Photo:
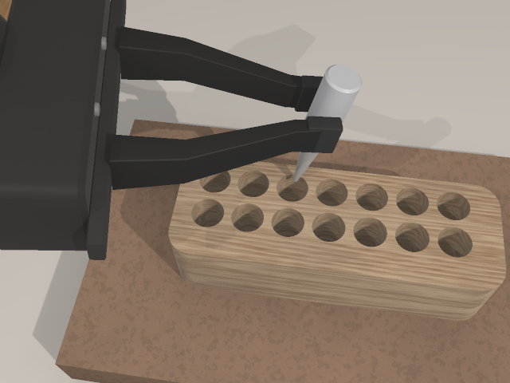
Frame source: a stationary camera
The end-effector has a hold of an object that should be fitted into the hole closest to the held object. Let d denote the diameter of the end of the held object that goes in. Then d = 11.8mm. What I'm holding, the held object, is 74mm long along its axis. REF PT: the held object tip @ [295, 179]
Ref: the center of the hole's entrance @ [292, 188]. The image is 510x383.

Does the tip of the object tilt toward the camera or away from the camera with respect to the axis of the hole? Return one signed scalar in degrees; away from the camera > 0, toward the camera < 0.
-3
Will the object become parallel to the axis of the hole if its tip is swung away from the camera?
Yes
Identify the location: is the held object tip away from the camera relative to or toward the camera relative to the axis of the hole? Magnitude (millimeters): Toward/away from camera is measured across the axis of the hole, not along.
4.3 mm away
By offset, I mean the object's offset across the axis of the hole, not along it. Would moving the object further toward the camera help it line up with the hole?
Yes
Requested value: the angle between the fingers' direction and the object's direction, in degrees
93
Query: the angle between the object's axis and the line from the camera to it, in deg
38
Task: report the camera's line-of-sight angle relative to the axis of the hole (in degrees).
32
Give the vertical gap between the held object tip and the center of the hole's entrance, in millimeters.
1.3
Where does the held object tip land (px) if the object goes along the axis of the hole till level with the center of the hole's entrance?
[295, 181]
